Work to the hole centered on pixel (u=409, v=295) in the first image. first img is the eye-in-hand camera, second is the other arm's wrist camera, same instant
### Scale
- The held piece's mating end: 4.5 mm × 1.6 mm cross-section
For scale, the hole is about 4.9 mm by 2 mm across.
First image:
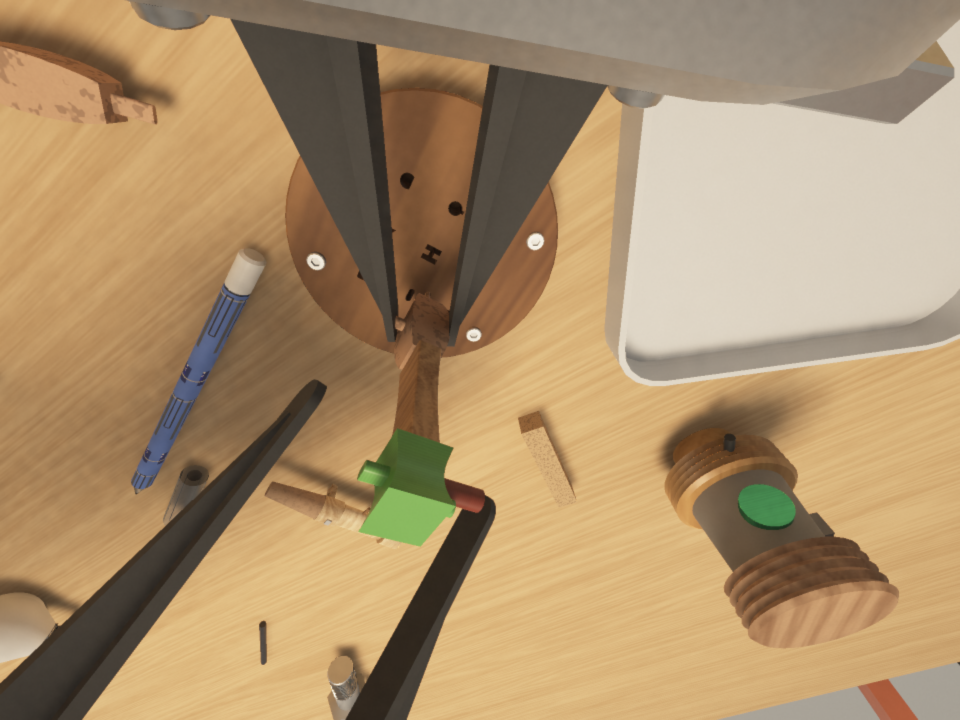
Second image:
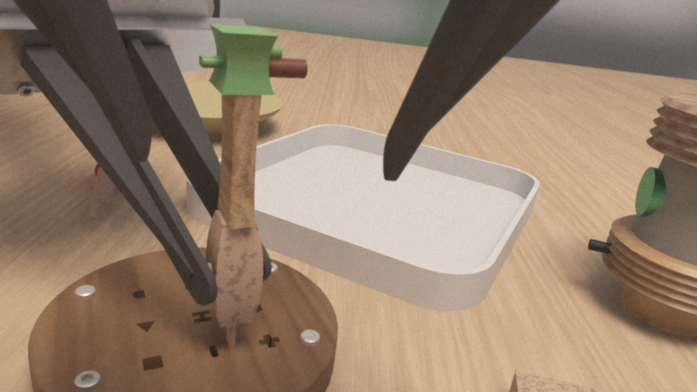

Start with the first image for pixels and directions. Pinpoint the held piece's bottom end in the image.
(426, 296)

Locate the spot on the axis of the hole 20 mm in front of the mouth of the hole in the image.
(404, 324)

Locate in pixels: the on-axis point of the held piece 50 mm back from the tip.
(417, 390)

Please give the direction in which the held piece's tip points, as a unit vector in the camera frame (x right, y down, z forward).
[-0.07, -0.57, 0.82]

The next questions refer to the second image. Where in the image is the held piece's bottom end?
(230, 342)

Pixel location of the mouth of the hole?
(213, 351)

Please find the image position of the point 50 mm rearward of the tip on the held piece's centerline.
(237, 174)

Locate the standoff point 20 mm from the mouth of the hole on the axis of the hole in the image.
(215, 288)

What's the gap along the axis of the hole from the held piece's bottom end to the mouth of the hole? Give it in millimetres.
0.2 mm

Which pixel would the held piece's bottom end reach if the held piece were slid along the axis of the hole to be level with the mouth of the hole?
(230, 343)

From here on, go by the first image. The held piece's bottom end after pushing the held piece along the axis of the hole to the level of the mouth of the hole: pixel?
(426, 296)

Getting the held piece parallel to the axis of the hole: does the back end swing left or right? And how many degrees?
0.0 deg

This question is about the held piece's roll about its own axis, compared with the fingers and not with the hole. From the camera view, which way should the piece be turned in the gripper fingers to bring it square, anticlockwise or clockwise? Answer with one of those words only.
anticlockwise

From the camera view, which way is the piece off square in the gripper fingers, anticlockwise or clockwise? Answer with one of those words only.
clockwise

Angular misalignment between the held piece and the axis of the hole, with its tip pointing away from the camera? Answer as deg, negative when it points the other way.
0.0

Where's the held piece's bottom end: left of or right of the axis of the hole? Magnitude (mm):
Right, 5.5 mm

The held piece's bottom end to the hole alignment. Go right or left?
Left
